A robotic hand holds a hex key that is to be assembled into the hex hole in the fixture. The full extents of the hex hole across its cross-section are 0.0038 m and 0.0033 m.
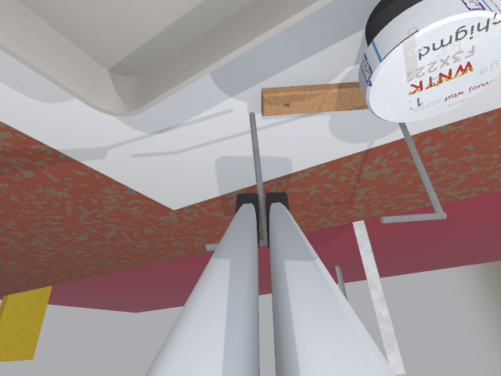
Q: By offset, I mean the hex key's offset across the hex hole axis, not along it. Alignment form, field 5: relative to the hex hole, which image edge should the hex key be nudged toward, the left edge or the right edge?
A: Right edge
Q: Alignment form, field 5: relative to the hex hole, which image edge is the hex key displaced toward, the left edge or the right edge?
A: Left edge
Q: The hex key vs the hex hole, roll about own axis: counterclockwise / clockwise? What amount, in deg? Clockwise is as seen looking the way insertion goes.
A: Hard to tell from this view: somewhere between 20.0° clockwise and 37.0° counterclockwise. A closer look or another angle would help.
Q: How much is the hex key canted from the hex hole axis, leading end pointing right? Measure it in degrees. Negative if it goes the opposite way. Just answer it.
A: -0.7
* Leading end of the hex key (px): (252,113)
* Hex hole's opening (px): (286,106)
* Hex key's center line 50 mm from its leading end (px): (260,196)
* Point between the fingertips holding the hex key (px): (262,201)
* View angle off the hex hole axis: 46.2°
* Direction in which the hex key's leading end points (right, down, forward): [-0.08, -0.87, 0.49]
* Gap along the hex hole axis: 1.5 mm
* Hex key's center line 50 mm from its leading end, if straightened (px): (259,196)
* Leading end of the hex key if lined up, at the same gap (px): (286,108)
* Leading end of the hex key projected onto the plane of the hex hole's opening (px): (251,111)
